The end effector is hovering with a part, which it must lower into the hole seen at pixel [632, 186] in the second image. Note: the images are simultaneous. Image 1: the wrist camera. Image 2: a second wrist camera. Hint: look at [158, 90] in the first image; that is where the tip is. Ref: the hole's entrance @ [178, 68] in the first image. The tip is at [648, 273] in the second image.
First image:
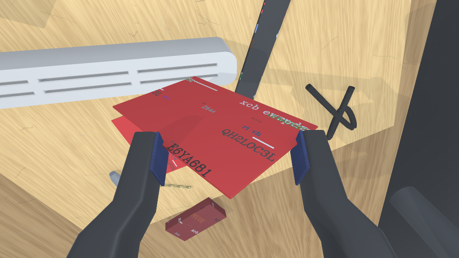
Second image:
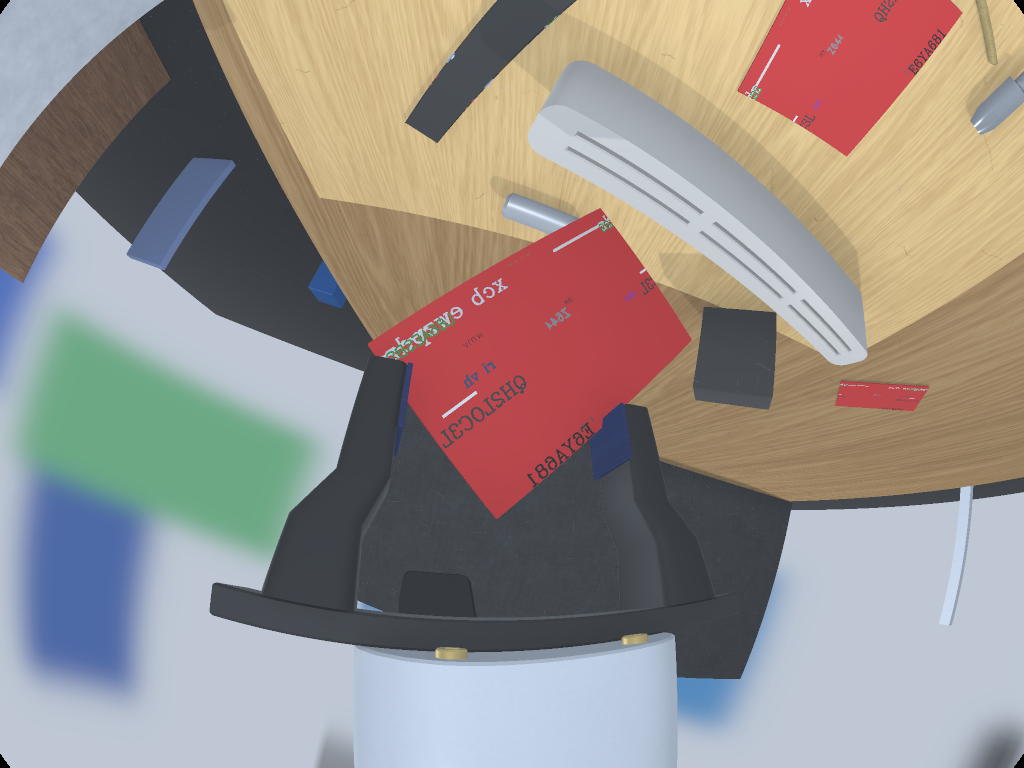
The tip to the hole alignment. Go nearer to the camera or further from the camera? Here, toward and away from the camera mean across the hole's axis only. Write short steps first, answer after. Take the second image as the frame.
The second image: tip at [648, 273], hole at [632, 186]
The first image: tip at [158, 90], hole at [178, 68]
Let g be the gap along the axis, d the offset away from the second image's camera, and s the offset to the right in the second image
s ≈ 11.2 mm
In the second image it looks 26.9 mm out along the axis: 0.66 g + 0.75 d - 0.04 s = 26.9
In the first image it looks 11.1 mm out along the axis: 0.36 g - 0.82 d + 0.44 s = 11.1
Solving: g = 33.4 mm, d = 7.1 mm
Final answer: nearer

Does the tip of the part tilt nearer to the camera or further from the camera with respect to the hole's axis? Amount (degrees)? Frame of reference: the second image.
further, 15°

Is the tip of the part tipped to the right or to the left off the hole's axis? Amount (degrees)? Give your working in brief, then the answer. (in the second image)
Tip at [648, 273]
50 mm back along its center line: [539, 353]
If it were straight, that would be at [616, 415]
The difference has a component of 89.0 px to the left
At about 3.63 px/mm, that's 89.0 / 3.63 = 24.5 mm
Its back end leans asin(24.5 / 50) = 29° that way, so its tip points to the right
Final answer: right, 29°

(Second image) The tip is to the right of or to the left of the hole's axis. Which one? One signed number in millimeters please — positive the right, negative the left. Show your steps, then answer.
Tip at [648, 273], hole at [632, 186]
Gap along the axis ≈ 33.3 mm
Pushed straight in, it lands at [659, 206]
Its miss has a component of 29.9 px to the right
Scale that way ≈ 2.67 px/mm
Offset = 29.9 / 2.67 = 11.2 mm
Final answer: +11.2
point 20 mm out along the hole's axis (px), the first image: [179, 80]
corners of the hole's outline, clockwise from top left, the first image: [138, 70], [215, 63], [215, 66], [139, 73]
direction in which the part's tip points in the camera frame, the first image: [-0.71, -0.39, 0.59]
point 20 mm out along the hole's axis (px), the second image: [624, 223]
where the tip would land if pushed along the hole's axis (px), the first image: [158, 68]

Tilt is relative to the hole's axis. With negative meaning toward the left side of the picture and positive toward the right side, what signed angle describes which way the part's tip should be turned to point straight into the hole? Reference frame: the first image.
+32°

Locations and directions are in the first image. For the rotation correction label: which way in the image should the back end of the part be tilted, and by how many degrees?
Left, 32°
